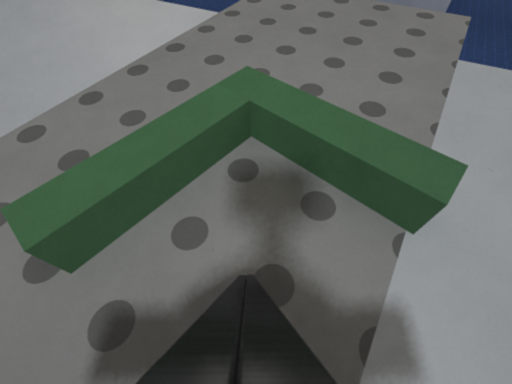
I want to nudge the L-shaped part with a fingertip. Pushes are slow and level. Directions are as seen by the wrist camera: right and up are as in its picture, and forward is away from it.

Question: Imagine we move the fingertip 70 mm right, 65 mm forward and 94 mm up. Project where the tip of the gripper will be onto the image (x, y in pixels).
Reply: [353, 108]

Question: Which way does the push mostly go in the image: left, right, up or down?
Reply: up

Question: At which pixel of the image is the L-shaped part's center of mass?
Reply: [243, 149]

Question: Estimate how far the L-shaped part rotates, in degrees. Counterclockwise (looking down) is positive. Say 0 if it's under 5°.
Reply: 34

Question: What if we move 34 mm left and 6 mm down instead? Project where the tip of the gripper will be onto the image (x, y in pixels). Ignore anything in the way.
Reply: [163, 298]

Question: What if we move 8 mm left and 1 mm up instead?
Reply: [228, 280]
